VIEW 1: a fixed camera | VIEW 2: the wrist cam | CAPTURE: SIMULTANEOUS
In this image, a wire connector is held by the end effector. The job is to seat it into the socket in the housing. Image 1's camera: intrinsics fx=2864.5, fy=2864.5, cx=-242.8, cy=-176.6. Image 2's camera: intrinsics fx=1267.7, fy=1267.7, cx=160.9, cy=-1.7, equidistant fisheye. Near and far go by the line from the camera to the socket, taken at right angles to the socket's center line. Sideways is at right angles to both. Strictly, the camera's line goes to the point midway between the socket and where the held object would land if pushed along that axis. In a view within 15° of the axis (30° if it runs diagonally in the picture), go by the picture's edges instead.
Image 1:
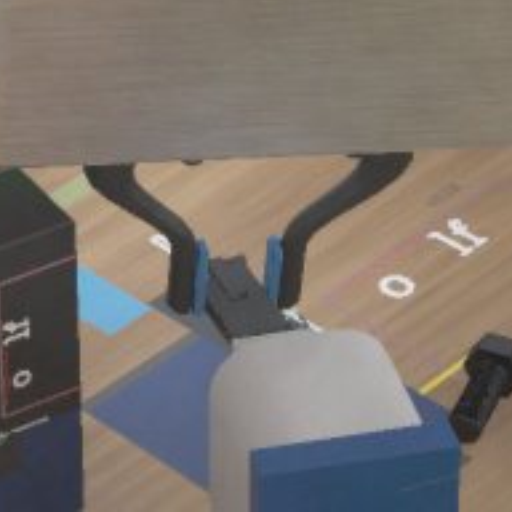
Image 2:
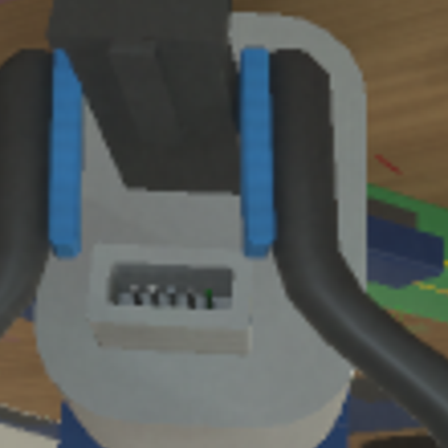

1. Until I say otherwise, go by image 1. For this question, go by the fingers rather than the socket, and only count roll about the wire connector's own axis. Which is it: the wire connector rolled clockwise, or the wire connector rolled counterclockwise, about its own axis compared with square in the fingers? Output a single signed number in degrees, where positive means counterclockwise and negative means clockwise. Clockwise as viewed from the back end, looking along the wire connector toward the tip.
-8
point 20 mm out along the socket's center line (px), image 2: [158, 223]
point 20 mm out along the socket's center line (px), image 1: [244, 292]
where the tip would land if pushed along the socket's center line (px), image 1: [281, 378]
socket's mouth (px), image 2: [170, 286]
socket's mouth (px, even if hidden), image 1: [271, 350]
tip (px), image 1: [264, 340]
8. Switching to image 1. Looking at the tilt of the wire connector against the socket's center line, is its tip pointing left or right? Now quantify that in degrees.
8° right
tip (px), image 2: [191, 173]
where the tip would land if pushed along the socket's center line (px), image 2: [196, 216]
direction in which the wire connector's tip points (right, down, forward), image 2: [0.17, 0.56, 0.81]
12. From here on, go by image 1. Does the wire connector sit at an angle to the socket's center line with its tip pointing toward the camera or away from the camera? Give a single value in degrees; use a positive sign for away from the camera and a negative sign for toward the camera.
-2
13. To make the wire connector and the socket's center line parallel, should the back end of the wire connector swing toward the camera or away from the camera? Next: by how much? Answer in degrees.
2° toward
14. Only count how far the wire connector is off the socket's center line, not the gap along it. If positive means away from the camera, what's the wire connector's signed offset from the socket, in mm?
+8.3 mm
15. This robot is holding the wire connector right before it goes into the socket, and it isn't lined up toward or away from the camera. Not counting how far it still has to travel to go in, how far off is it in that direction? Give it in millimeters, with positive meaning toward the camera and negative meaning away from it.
-8.3 mm
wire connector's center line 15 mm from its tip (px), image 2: [166, 98]
